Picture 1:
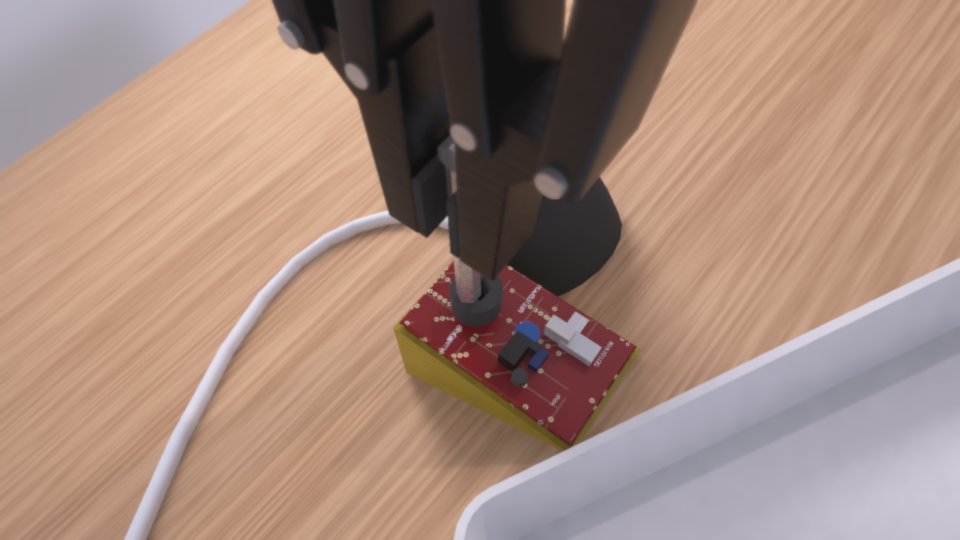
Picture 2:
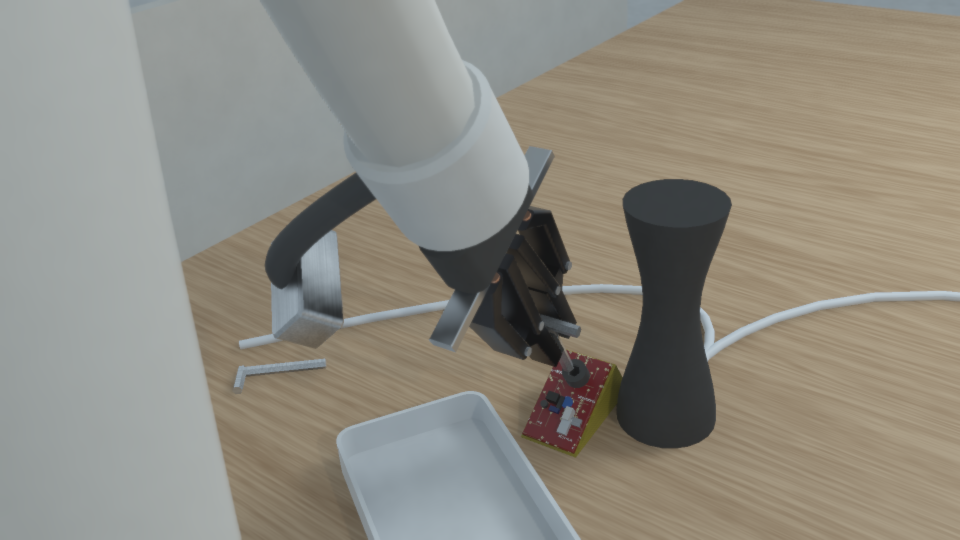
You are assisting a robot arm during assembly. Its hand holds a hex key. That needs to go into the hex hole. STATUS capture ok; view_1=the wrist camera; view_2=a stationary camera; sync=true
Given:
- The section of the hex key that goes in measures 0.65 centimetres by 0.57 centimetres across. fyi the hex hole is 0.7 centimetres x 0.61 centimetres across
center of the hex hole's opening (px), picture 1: (476, 288)
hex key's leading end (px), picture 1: (468, 294)
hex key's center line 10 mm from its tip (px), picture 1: (467, 274)
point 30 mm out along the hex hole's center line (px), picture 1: (475, 227)
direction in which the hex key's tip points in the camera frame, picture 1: [0.01, 0.53, 0.85]
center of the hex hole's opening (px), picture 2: (573, 370)
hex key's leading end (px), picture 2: (568, 367)
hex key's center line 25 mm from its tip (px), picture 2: (558, 348)
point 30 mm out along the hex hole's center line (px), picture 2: (560, 348)
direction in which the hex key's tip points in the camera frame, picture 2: [0.29, 0.53, 0.80]
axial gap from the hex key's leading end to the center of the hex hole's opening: 1.6 mm
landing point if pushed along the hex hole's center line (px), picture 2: (569, 368)
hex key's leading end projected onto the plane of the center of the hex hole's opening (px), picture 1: (468, 296)
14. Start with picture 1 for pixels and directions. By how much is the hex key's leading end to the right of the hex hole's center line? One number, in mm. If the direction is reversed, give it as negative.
-2.0
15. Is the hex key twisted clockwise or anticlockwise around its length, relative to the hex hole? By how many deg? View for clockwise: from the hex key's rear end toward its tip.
0°
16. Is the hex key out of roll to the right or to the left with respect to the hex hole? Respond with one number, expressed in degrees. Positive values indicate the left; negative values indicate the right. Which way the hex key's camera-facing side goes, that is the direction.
0
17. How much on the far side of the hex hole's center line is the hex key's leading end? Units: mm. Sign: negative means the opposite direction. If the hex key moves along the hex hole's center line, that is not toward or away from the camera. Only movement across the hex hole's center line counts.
-2.4
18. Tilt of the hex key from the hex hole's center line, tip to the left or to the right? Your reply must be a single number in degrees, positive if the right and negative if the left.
1
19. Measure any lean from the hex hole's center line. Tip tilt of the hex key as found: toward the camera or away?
As found, the tip is tilted 3° toward the camera.
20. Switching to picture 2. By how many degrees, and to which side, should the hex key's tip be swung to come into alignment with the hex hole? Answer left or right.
2 degrees, right
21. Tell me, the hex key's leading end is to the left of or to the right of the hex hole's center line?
left
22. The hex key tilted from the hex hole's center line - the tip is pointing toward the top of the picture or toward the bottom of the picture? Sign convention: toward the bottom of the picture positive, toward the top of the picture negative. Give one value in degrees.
1
